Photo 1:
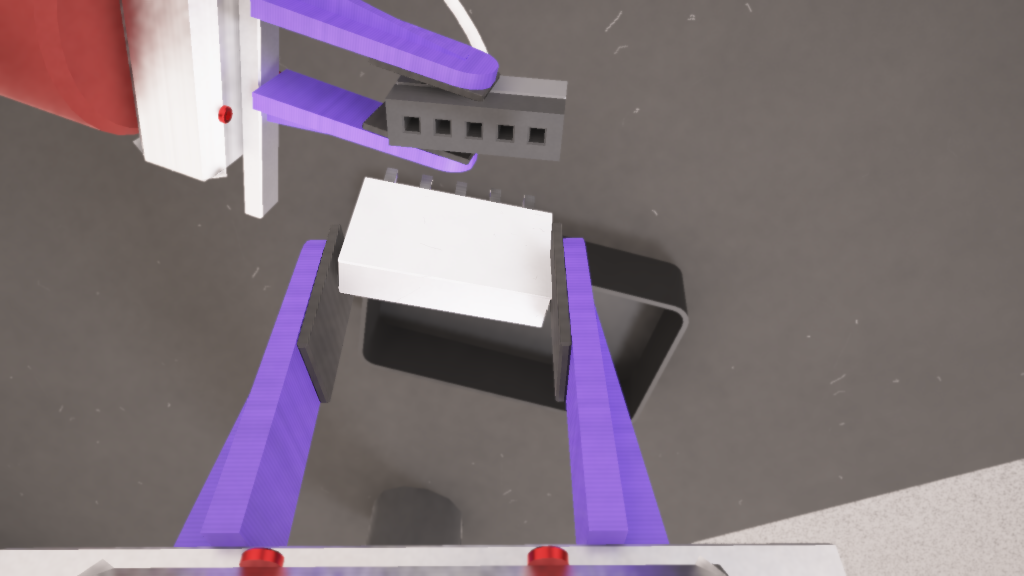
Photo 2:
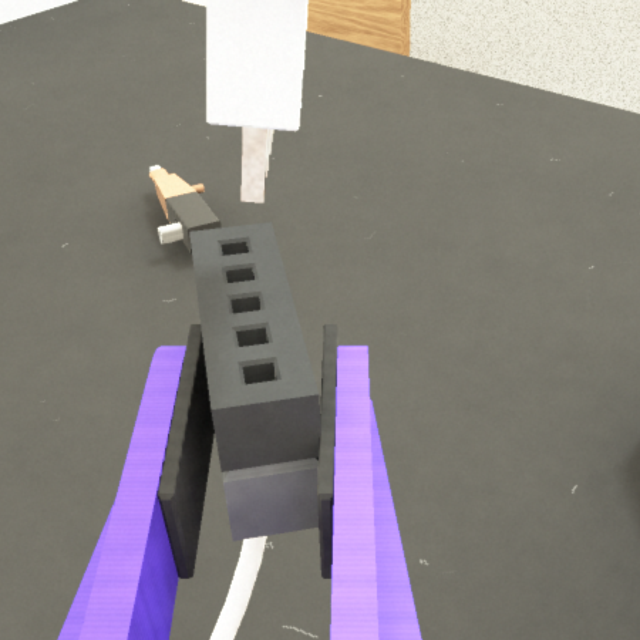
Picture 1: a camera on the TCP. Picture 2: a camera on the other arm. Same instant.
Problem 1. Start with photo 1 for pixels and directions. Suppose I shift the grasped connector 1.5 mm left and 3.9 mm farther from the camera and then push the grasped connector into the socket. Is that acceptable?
No. That move goes the wrong way. Tilt the grasped connector's back end 6° left and 6° closer to the camera, pivoting on its leading end. Roll it 10° counterclockwise, as seen from its back end. Shift the grasped connector 1.5 mm left and 3.9 mm closer to the camera. Then slide it straight in.
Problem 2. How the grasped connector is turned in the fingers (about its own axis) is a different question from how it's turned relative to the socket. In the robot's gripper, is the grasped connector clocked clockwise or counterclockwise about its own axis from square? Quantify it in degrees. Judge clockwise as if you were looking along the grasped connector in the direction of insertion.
Clockwise, 12°
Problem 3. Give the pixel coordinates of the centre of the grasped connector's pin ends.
x=461, y=186
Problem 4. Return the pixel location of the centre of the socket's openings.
x=473, y=130
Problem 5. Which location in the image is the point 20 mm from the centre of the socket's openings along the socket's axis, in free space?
x=460, y=167
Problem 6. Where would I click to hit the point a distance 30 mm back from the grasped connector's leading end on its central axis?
x=446, y=278
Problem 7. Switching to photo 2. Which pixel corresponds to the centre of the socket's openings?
x=245, y=302
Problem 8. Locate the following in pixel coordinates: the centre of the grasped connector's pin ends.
x=261, y=150
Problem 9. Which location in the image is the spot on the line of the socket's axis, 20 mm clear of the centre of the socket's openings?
x=228, y=162
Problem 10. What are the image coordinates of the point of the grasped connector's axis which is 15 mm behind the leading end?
x=266, y=19
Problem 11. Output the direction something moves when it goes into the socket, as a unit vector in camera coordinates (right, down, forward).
[0.03, 0.78, 0.63]
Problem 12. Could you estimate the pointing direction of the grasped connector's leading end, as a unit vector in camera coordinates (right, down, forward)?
[-0.09, 0.83, 0.55]
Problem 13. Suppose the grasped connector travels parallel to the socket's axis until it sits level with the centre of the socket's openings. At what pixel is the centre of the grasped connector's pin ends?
x=275, y=297
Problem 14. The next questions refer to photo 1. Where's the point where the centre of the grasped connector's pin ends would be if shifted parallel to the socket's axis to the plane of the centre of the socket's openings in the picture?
x=474, y=145
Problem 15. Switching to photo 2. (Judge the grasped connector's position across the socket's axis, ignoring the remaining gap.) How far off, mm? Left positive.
-4.1 mm
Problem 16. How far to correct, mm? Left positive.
4.1 mm
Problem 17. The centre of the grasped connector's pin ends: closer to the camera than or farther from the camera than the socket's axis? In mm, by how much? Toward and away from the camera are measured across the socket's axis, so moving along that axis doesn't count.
Farther, 0.6 mm
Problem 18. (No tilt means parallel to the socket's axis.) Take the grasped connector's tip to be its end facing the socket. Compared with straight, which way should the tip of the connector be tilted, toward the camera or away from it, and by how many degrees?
Away from the camera, 4°
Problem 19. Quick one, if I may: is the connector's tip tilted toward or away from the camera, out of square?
Toward
